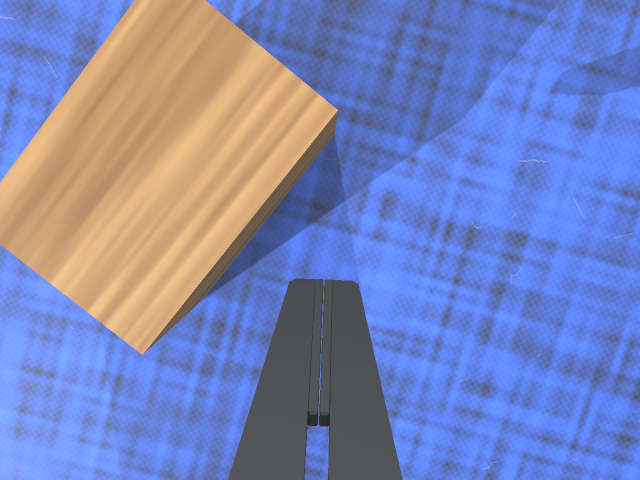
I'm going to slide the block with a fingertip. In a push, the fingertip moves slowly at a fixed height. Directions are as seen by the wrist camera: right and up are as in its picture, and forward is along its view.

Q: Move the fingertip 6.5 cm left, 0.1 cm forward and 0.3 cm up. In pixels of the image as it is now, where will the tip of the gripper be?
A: (56, 271)

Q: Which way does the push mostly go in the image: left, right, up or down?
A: left

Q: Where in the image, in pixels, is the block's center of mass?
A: (185, 170)

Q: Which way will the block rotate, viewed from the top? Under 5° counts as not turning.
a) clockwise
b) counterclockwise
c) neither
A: a
